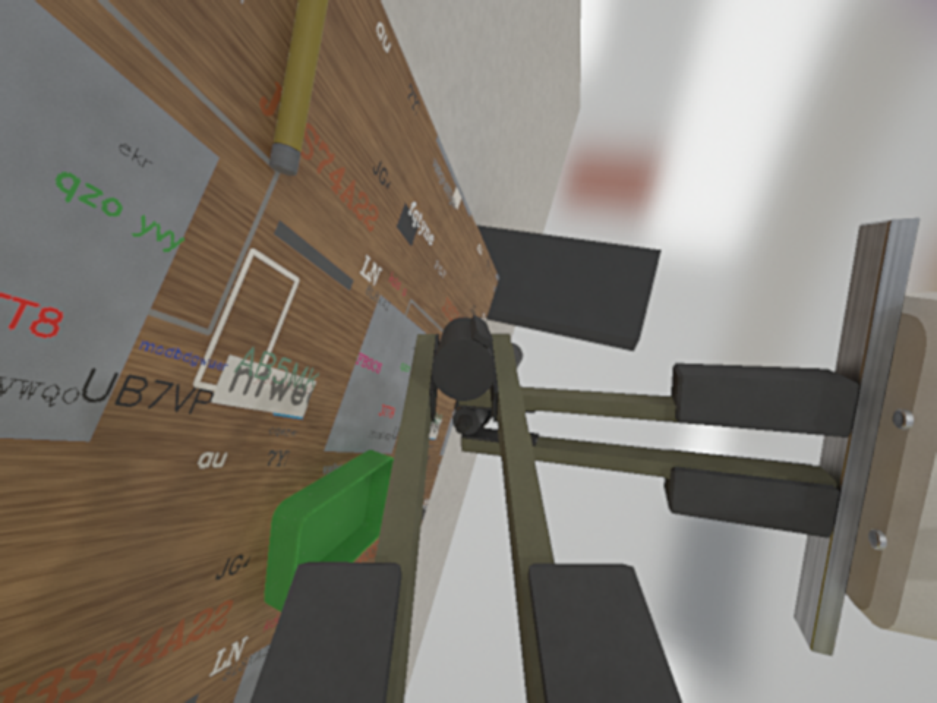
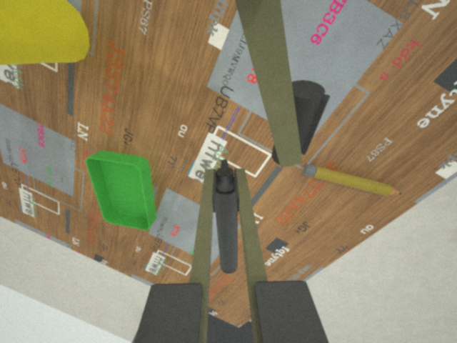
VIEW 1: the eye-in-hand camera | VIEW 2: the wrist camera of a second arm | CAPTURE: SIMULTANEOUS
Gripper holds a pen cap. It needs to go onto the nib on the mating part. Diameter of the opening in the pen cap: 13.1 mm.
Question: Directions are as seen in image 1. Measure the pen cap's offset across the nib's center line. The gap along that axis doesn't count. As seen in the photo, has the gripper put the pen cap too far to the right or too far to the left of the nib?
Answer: It has put it too far to the right.

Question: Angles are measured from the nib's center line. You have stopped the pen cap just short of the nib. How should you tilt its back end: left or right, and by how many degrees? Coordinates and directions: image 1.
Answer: Left, 15°

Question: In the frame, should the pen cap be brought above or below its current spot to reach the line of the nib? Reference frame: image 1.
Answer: Below

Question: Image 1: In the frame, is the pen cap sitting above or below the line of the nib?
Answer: Above

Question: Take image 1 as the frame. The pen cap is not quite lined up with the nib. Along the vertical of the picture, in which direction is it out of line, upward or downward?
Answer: Upward
